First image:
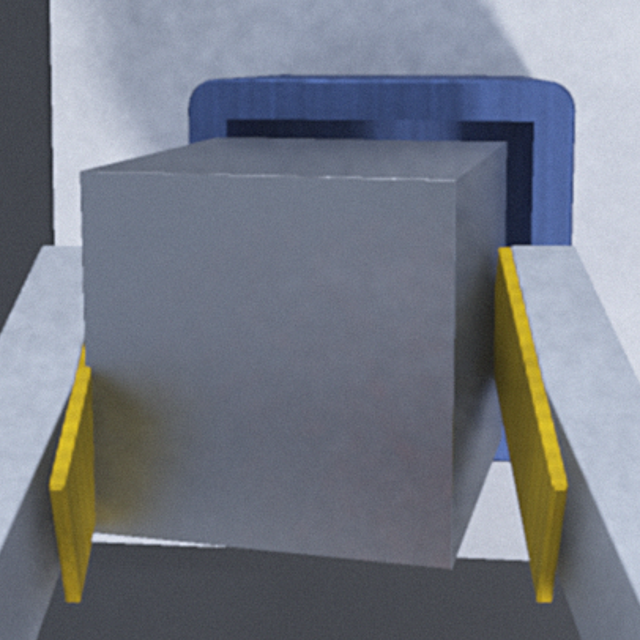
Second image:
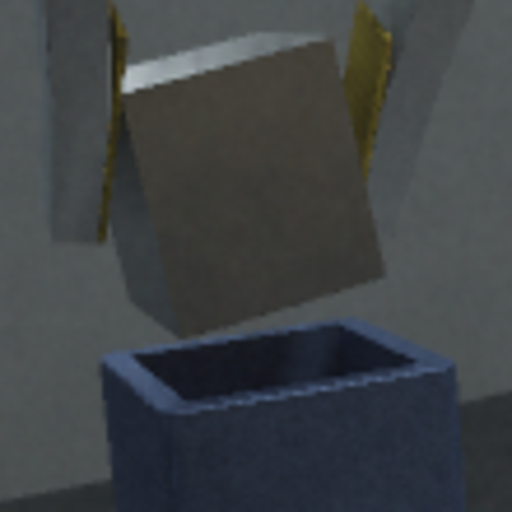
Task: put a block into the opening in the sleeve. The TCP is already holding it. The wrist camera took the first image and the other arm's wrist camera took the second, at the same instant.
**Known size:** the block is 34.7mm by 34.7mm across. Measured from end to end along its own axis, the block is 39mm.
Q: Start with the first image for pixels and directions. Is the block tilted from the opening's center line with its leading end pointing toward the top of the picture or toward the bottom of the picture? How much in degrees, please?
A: up, 1°
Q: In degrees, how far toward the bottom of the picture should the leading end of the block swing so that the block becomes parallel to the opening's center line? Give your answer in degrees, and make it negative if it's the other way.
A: +1
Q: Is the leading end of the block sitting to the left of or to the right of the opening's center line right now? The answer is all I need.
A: left
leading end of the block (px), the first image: (358, 285)
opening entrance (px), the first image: (377, 272)
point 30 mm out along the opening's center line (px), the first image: (361, 317)
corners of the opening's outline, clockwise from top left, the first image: (226, 118), (534, 121), (527, 425), (227, 415)
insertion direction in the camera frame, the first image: [0.11, -0.11, 0.99]
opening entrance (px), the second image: (268, 359)
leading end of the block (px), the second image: (252, 290)
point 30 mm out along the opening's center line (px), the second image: (252, 182)
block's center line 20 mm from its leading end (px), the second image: (224, 174)
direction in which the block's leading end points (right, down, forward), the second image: [0.23, 0.97, 0.12]
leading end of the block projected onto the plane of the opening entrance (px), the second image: (259, 360)
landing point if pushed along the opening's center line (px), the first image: (364, 269)
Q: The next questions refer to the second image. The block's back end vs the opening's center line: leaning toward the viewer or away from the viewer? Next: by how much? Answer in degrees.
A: toward, 4°
